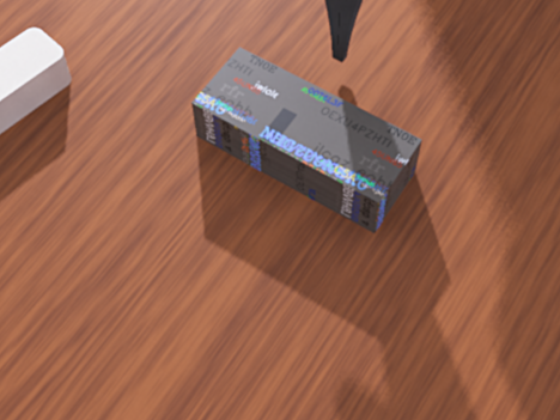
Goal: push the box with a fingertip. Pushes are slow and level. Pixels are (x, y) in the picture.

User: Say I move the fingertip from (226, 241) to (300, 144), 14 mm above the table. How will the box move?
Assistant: It slides along with almost no turn.
